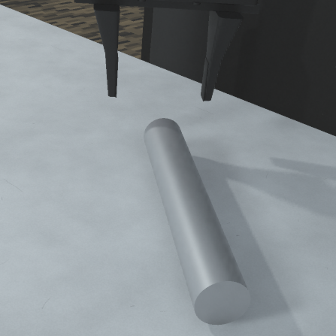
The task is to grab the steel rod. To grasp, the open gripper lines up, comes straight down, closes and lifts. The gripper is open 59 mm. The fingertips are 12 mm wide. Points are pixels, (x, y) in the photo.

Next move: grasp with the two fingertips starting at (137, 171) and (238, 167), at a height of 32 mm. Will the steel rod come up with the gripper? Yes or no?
No
